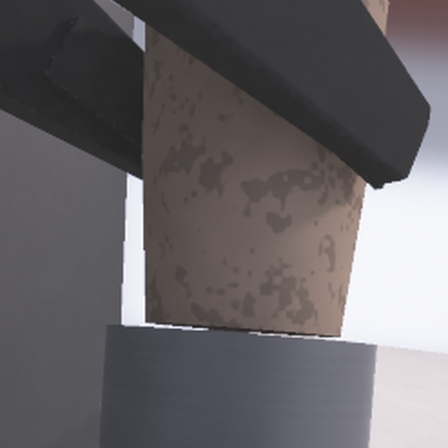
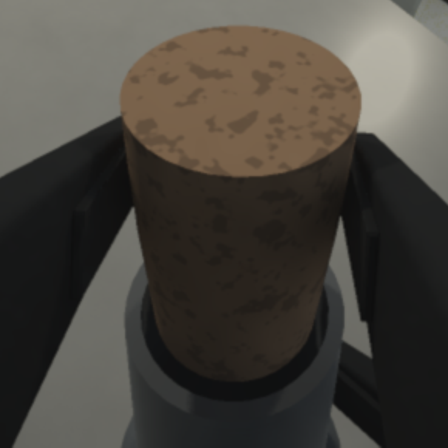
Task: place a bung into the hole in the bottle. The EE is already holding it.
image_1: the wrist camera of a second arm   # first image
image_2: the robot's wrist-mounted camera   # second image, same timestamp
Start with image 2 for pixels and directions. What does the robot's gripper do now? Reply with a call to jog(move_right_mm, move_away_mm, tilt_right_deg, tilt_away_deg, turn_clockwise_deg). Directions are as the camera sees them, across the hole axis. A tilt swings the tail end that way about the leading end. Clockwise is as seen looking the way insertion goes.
jog(0.0, -0.1, 0, 0, 0)
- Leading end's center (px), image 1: [243, 330]
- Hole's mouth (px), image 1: [242, 335]
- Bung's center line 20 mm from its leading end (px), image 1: [253, 188]
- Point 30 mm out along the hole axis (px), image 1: [258, 121]
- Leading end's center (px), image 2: [235, 299]
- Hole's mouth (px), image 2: [235, 302]
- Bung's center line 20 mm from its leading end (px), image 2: [238, 217]
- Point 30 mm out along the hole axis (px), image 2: [239, 174]
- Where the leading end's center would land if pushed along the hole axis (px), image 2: [235, 302]
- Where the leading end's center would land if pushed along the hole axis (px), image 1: [242, 335]
